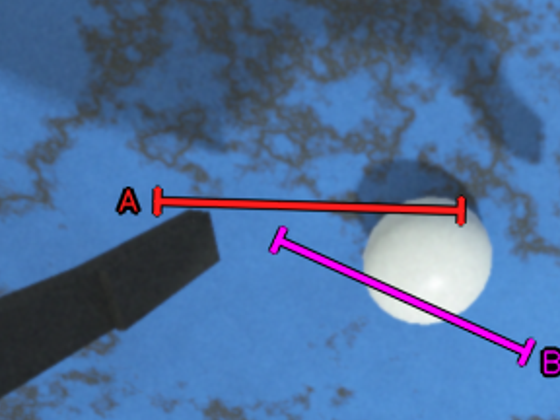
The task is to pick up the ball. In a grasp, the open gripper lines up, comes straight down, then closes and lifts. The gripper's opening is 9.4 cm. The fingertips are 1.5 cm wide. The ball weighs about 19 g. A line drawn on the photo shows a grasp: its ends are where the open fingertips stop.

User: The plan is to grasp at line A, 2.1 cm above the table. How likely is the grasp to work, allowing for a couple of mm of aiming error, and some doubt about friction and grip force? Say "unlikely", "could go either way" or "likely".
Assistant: unlikely
